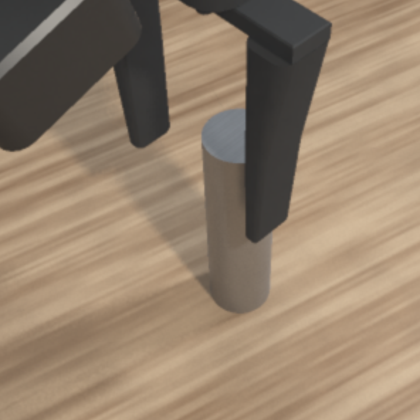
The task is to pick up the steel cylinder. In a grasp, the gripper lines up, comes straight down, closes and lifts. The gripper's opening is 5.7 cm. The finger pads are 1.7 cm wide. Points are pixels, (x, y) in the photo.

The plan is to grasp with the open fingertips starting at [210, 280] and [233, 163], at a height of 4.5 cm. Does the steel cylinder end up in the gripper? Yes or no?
Yes
